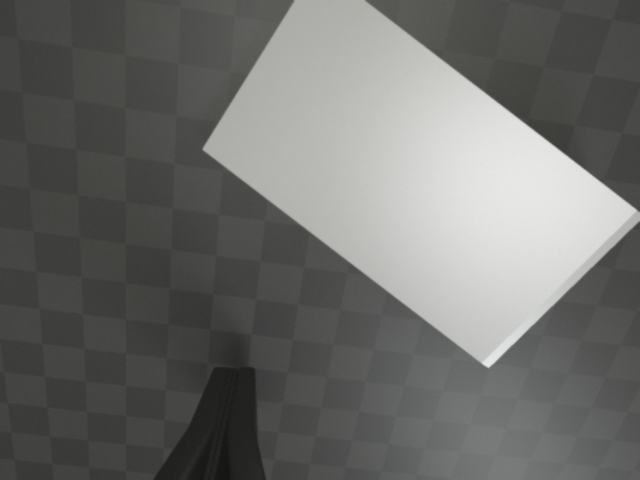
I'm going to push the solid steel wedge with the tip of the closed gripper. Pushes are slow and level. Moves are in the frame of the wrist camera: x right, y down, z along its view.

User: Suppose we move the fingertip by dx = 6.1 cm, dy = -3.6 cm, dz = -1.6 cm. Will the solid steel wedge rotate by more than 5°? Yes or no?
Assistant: Yes

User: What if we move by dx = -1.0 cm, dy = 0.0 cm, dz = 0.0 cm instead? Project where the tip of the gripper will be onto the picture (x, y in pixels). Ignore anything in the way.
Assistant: (196, 399)
